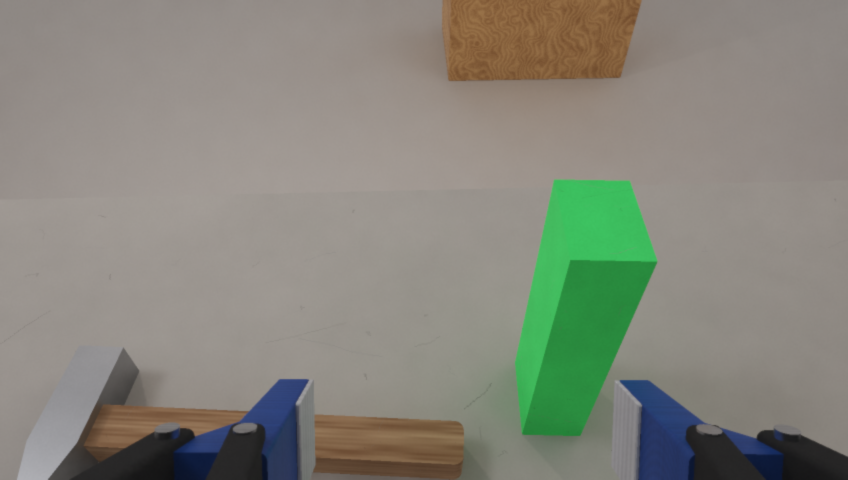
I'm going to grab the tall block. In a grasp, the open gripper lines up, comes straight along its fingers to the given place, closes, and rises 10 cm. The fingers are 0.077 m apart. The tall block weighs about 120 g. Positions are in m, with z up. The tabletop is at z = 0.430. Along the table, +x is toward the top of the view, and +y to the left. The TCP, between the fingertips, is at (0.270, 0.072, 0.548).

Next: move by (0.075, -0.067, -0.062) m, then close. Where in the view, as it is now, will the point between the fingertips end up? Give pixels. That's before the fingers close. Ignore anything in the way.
(603, 323)

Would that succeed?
Yes
